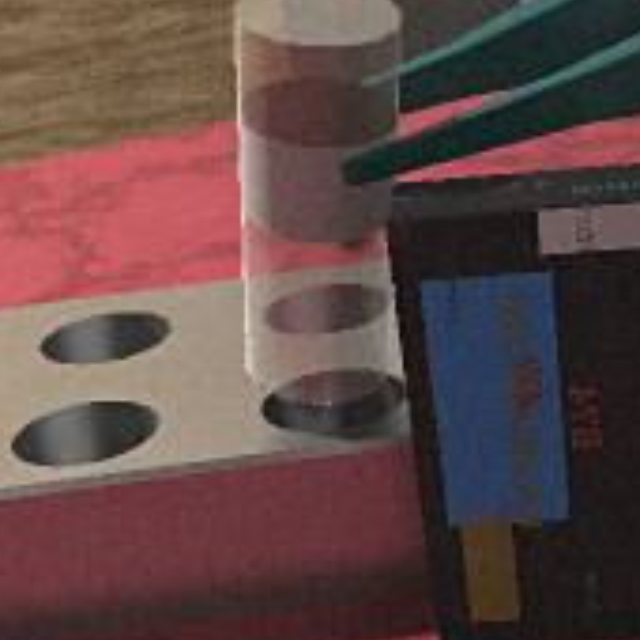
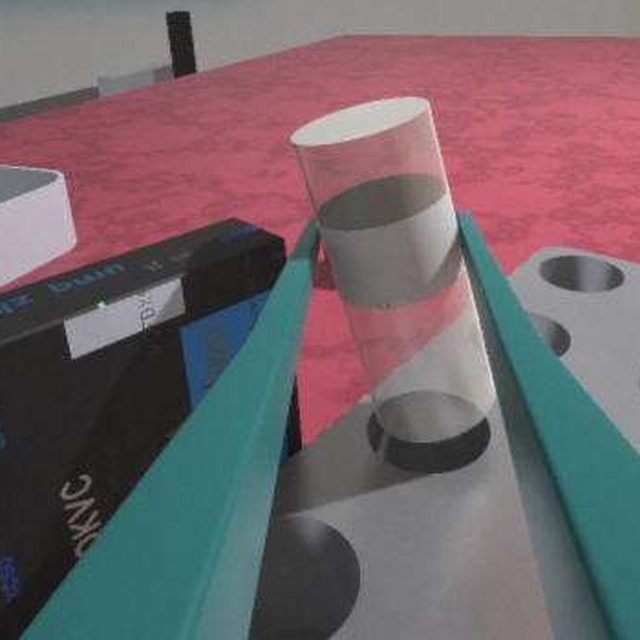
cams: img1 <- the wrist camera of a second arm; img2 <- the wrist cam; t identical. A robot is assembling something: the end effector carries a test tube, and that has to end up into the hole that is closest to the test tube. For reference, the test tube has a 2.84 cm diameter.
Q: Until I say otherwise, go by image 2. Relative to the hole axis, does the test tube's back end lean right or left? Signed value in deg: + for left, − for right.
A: 13
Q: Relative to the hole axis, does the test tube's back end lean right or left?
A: Left
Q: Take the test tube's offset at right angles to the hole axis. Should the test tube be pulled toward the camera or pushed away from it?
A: pulled
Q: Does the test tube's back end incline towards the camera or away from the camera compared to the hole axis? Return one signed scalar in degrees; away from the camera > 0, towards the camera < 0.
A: -2
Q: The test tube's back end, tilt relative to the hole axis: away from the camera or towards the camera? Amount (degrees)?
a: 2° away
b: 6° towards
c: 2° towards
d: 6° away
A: c
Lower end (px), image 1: (318, 368)
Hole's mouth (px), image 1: (333, 399)
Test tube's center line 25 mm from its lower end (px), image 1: (318, 254)
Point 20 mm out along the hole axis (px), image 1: (318, 304)
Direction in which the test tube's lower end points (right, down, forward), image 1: [-0.07, 0.73, 0.68]
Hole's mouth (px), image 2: (428, 428)
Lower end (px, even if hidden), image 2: (435, 402)
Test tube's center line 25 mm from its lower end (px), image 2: (411, 312)
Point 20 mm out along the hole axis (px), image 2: (428, 356)
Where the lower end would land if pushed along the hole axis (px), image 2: (435, 425)
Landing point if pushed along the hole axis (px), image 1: (323, 399)
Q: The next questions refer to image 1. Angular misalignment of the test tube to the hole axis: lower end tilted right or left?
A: Left
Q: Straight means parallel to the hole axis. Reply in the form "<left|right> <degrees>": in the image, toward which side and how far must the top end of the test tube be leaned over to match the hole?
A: left 8
